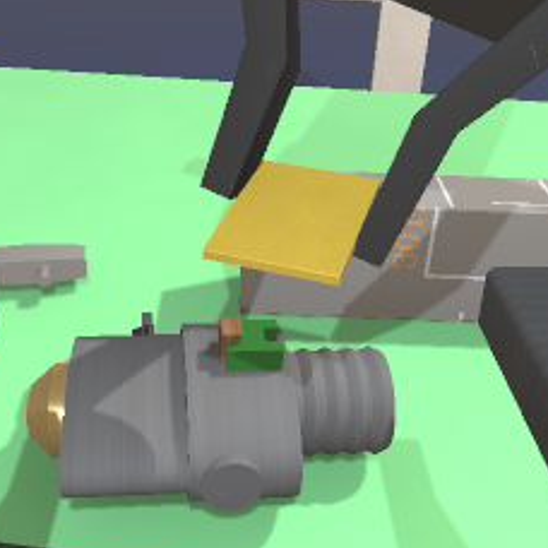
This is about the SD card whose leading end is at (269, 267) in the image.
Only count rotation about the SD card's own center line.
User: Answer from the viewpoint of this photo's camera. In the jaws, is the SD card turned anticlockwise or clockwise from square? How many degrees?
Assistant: Anticlockwise, 16°
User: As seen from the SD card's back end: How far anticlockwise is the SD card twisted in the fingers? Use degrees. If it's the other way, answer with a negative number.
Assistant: -16
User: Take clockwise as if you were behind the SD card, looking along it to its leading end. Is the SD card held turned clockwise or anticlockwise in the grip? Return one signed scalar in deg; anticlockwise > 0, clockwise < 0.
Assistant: -16
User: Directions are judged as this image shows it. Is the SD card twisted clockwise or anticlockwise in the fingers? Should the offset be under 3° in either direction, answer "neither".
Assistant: Anticlockwise
